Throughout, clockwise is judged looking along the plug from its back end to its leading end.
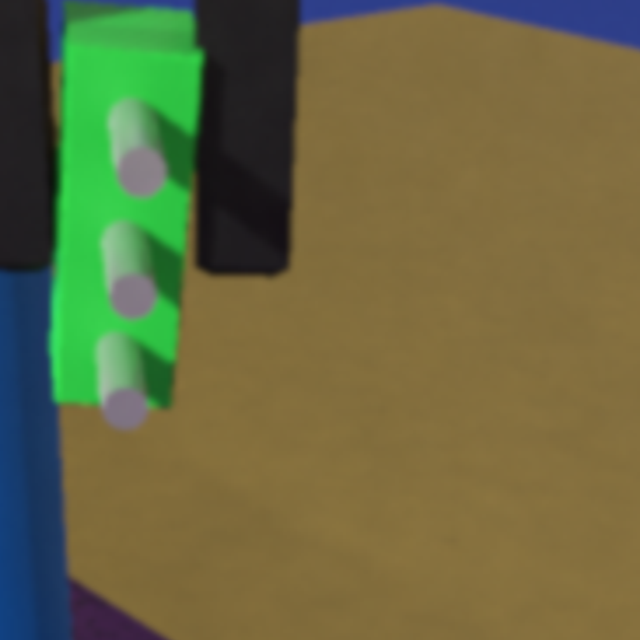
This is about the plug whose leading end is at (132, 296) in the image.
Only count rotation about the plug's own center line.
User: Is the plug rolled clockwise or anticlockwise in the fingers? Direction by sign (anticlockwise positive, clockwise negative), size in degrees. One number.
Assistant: 5
